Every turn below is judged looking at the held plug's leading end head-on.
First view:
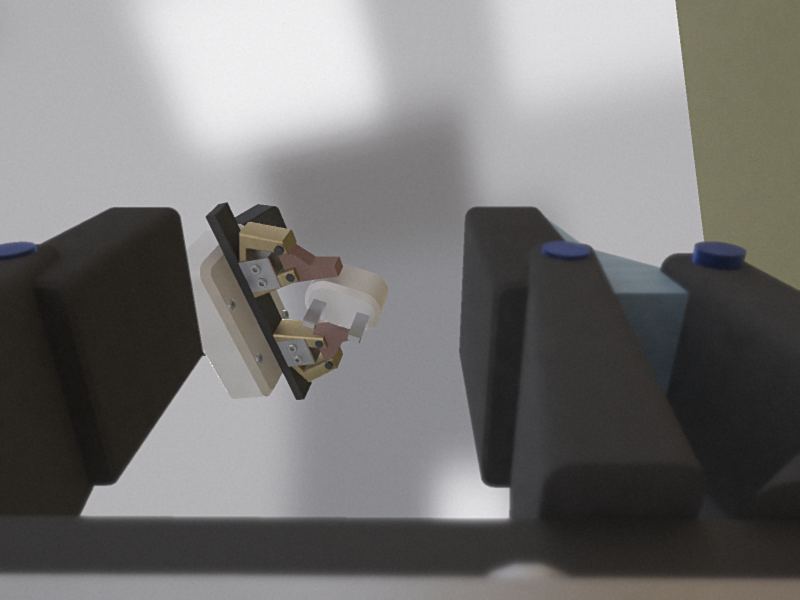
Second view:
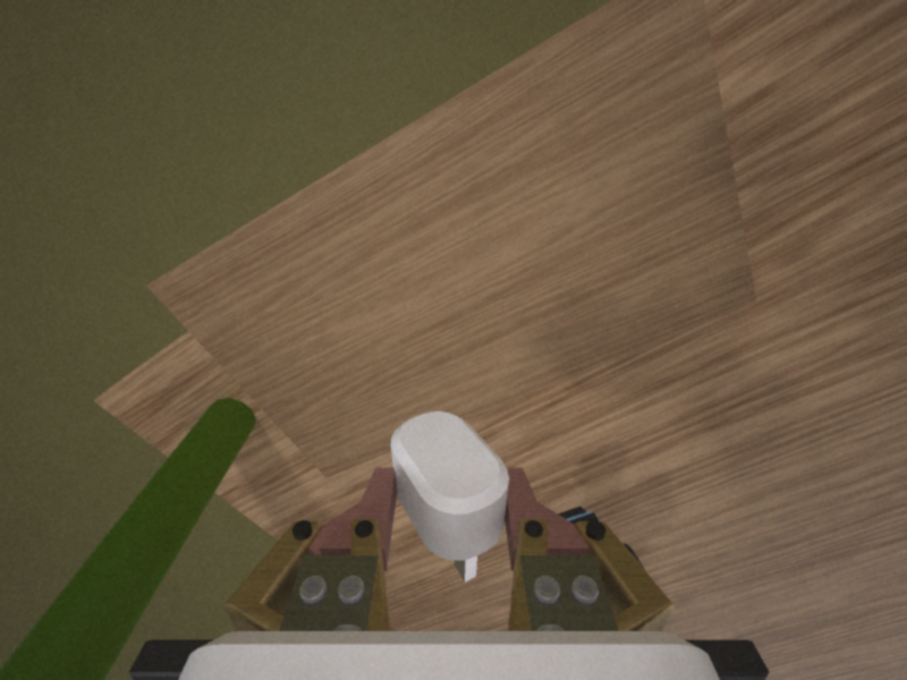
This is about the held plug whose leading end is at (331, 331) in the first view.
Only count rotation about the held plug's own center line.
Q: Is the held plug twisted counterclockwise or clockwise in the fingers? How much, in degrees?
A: clockwise, 30°
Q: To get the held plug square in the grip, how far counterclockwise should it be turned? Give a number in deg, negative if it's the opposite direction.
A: 30
